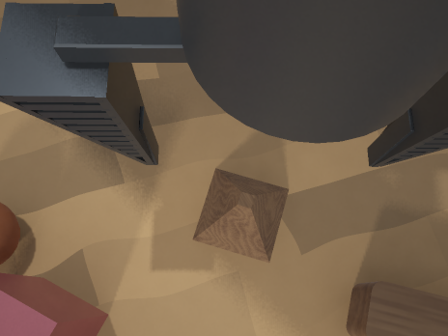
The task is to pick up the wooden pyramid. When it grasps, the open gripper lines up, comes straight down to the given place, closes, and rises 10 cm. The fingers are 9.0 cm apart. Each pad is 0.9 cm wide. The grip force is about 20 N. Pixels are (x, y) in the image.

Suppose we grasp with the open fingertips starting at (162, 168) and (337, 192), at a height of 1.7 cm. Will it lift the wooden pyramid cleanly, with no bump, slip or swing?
No
